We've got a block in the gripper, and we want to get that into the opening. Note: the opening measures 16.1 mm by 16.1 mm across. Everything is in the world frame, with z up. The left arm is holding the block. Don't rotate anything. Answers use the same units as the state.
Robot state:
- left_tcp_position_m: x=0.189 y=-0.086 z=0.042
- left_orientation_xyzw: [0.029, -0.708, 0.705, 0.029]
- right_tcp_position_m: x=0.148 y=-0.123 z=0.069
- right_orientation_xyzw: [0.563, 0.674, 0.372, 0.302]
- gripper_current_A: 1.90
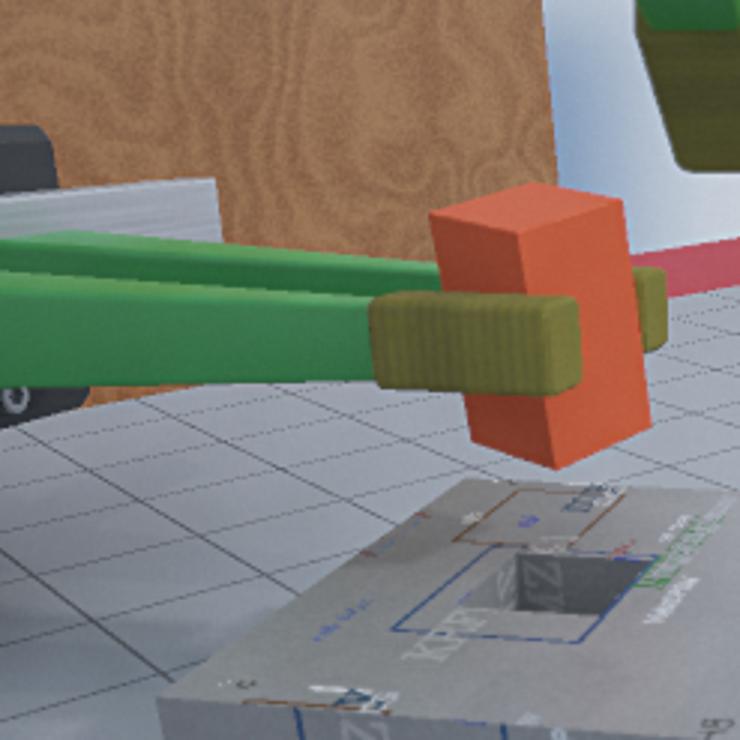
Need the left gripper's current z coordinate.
0.042

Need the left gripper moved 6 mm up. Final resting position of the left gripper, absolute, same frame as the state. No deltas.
x=0.189 y=-0.086 z=0.048
